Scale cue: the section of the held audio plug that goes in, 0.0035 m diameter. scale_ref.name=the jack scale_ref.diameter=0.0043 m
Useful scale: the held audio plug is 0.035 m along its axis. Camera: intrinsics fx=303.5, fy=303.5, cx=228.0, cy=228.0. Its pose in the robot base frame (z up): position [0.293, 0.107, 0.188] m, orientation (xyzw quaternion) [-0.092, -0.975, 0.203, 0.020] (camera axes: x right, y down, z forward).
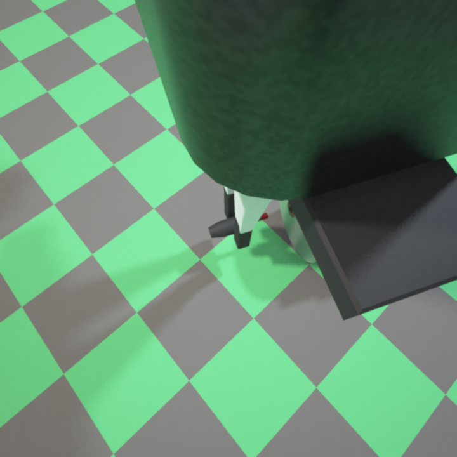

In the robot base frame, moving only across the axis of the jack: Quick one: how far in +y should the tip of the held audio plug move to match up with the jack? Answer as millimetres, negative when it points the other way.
0.1
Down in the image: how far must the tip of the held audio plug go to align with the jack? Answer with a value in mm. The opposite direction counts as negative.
0.7
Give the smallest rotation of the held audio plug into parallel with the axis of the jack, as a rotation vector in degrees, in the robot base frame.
[0, 0, 0]
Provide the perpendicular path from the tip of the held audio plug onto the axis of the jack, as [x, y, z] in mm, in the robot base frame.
[0.0, 0.1, -1.5]
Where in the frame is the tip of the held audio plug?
[267, 215]
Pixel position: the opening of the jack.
[290, 209]
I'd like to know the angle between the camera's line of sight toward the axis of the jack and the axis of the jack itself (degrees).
71°
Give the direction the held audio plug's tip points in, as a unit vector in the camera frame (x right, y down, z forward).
[0.95, -0.29, 0.13]
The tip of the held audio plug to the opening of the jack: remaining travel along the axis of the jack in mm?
14.7 mm
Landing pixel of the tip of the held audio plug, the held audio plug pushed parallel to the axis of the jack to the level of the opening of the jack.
[291, 208]
